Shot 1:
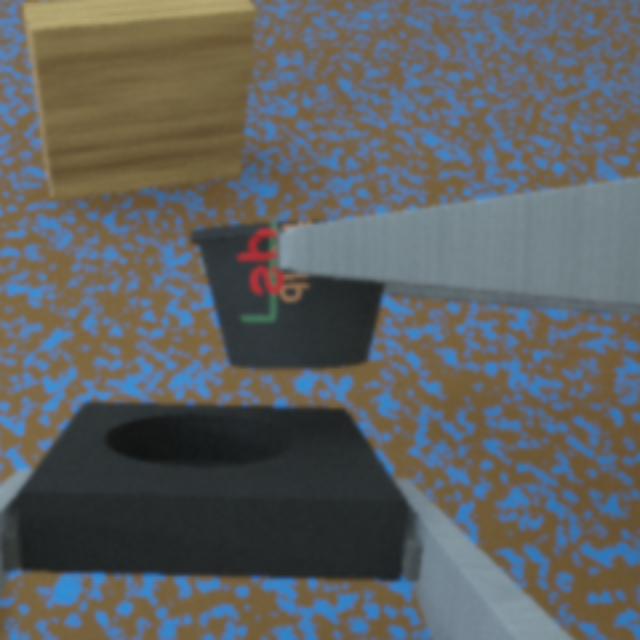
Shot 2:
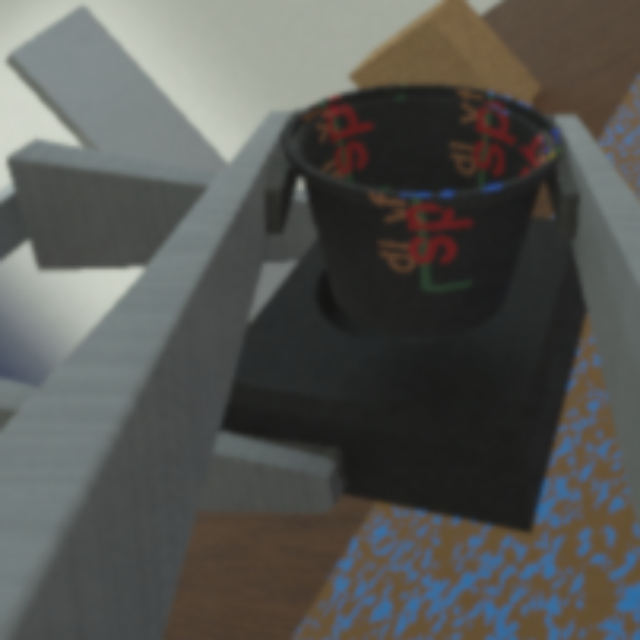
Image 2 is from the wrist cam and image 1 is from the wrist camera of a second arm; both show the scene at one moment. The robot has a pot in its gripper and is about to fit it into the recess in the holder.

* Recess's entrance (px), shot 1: (198, 437)
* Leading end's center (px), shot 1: (297, 361)
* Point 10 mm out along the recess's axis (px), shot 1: (199, 386)
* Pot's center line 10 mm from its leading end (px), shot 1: (296, 311)
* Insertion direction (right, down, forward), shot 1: [-0.02, 0.97, 0.23]
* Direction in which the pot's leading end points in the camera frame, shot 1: [0.03, 0.99, 0.15]
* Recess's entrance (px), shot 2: (412, 280)
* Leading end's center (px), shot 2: (420, 284)
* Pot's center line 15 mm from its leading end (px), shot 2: (422, 197)
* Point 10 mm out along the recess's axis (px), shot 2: (407, 232)
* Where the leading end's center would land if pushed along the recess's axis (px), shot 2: (427, 355)
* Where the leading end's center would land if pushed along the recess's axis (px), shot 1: (294, 427)
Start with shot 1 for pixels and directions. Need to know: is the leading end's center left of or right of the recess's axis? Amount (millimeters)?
18.8 mm right
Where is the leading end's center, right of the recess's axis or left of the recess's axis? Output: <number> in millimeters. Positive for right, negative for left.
+18.8
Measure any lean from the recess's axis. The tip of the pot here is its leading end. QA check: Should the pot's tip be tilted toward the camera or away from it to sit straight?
The tip should be tilted 5° away from the camera.
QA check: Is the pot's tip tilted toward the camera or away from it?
The tip is tilted 5° toward the camera.
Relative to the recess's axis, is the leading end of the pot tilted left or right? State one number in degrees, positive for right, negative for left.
+3
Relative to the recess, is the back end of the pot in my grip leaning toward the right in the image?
No
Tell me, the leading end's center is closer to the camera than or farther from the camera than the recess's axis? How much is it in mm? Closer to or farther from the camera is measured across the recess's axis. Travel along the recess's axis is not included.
10.0 mm farther
